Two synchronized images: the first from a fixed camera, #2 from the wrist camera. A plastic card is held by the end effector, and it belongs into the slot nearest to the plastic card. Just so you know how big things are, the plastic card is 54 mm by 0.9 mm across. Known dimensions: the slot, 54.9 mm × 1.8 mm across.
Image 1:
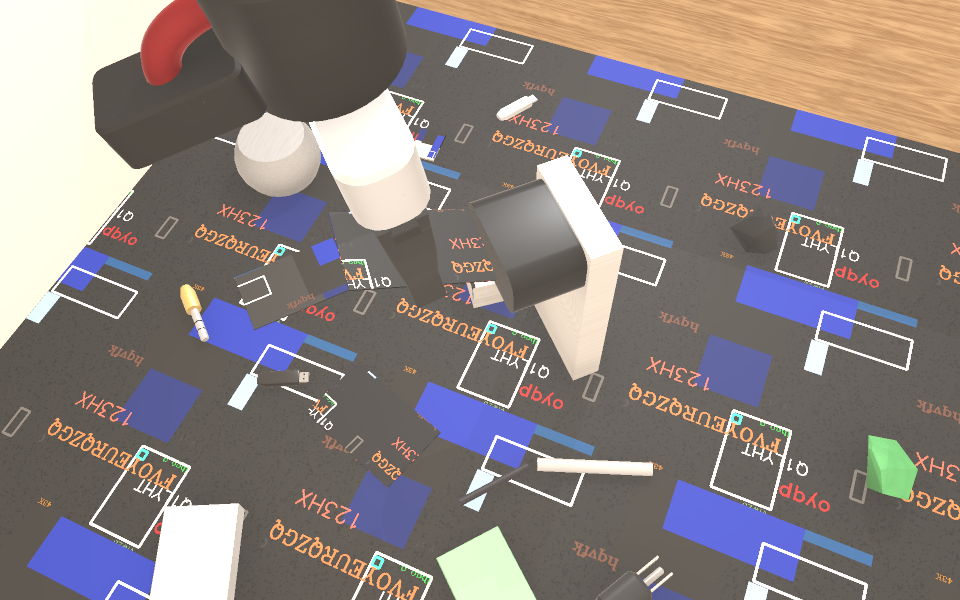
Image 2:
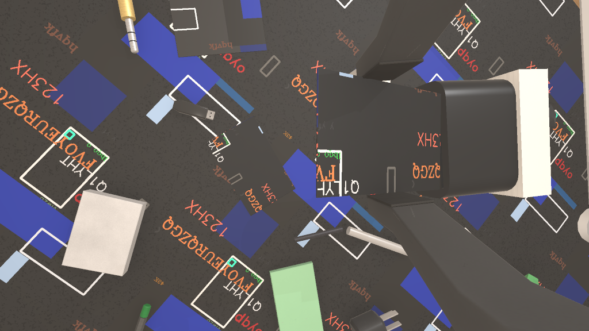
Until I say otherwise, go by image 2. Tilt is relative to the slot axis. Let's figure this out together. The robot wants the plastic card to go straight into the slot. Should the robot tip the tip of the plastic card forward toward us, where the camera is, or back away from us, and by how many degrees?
Forward toward us, 21 degrees.
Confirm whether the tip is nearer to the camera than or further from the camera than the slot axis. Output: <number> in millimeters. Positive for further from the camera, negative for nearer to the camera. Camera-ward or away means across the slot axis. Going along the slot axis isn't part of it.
-6
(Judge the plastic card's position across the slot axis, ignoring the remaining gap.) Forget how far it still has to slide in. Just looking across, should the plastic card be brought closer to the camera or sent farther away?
farther away
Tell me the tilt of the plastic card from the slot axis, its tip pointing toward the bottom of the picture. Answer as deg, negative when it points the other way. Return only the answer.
5
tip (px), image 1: (482, 243)
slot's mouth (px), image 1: (490, 246)
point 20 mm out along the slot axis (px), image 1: (458, 257)
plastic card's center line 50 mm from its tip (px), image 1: (401, 247)
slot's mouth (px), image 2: (440, 141)
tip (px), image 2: (439, 141)
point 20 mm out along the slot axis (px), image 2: (409, 143)
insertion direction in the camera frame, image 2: [0.98, -0.08, 0.19]
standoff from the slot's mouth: 5 mm
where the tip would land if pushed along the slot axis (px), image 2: (447, 141)
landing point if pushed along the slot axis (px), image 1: (490, 241)
